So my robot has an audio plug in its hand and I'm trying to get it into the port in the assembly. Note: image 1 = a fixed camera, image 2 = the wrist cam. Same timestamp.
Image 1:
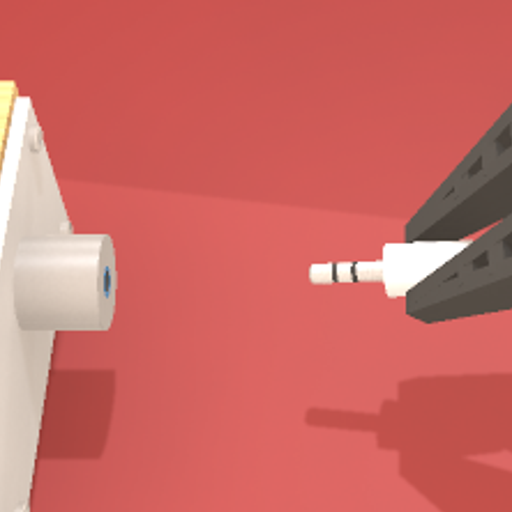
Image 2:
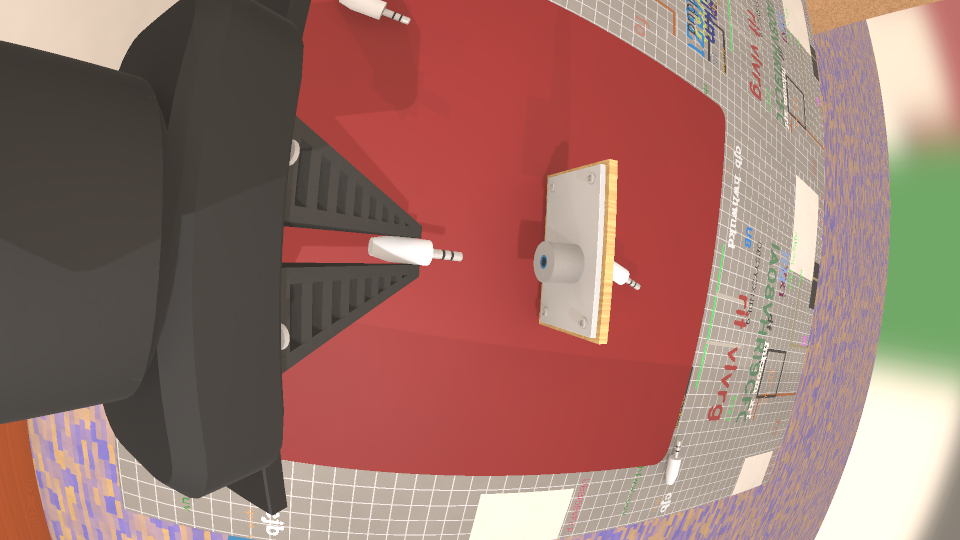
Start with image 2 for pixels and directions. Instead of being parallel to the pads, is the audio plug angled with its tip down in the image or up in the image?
Down
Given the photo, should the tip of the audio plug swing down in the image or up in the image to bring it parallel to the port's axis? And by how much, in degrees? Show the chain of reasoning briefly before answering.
Tip at (461, 256)
30 mm back along its center line: (386, 248)
If it were straight, that would be at (382, 252)
The difference has a component of 4.8 px up in the image
At about 2.83 px/mm, that's 4.8 / 2.83 = 1.7 mm
Its tail end leans asin(1.7 / 30) = 3° that way, so its tip points down in the image
Answer: 3° up
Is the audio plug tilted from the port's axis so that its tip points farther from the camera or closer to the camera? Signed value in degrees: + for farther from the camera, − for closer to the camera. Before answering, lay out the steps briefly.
If it were straight, the audio plug would be seen about 71° from end-on
It's seen about 62° from end-on
Its tail end leans 71 - 62 = 9° closer to the camera, so its tip points farther from the camera
Answer: 9
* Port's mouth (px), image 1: (106, 281)
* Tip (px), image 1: (310, 274)
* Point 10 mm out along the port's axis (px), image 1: (161, 281)
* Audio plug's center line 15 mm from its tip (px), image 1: (393, 270)
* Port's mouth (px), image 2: (543, 261)
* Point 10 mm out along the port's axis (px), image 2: (522, 260)
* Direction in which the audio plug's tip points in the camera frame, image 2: [0.86, 0.09, 0.50]
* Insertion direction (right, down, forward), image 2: [0.93, 0.04, 0.36]
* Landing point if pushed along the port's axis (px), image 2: (546, 261)
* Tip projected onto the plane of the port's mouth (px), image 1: (105, 276)
